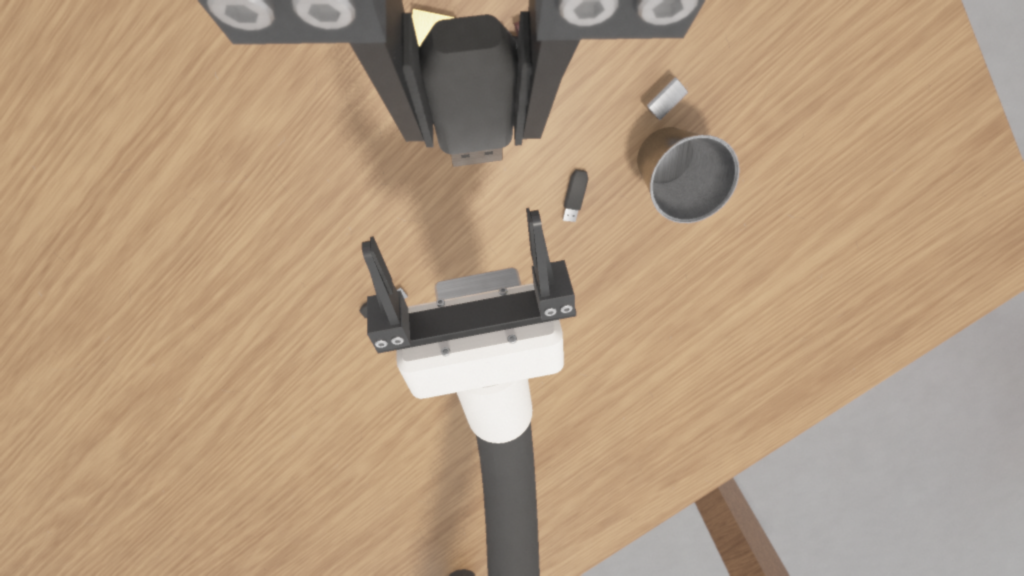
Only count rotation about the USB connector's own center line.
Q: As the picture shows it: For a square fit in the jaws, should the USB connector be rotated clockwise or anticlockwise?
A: clockwise

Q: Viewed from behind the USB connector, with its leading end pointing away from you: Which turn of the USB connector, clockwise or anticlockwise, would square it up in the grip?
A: clockwise

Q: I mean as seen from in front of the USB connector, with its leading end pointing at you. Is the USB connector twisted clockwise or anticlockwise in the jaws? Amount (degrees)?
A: 6° clockwise
